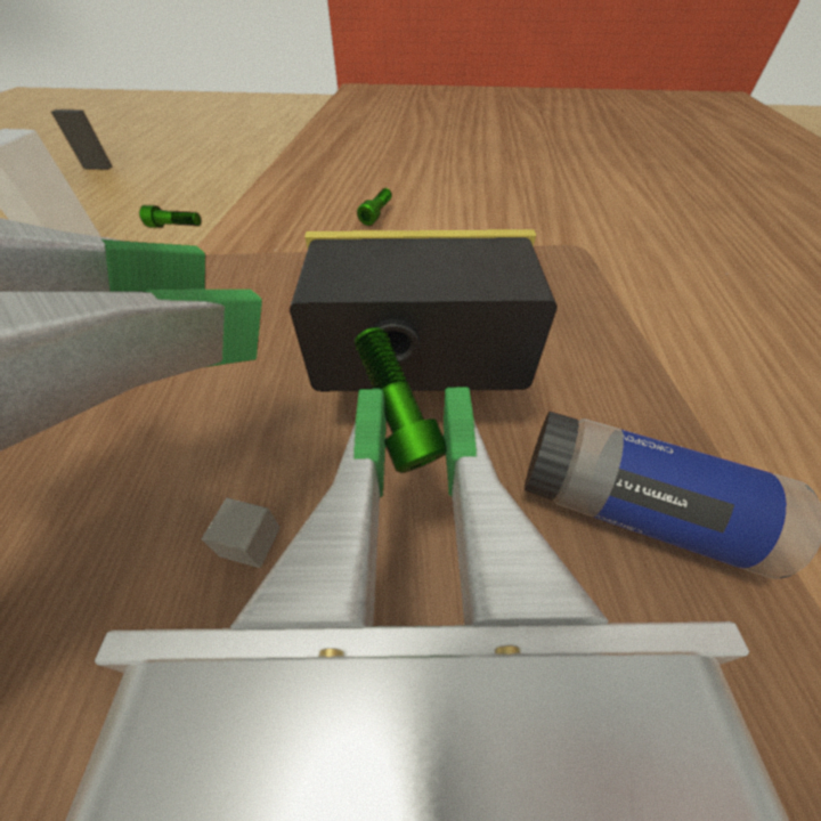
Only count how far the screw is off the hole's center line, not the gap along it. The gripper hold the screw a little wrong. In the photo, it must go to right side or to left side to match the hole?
Right side
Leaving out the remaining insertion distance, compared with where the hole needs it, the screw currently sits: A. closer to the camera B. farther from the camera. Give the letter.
A
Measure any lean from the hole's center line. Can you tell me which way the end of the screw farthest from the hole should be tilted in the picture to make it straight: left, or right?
Left
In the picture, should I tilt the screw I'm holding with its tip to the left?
No
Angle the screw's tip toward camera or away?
away
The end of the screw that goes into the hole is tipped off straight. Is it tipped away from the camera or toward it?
toward
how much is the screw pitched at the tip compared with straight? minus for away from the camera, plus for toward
+22°
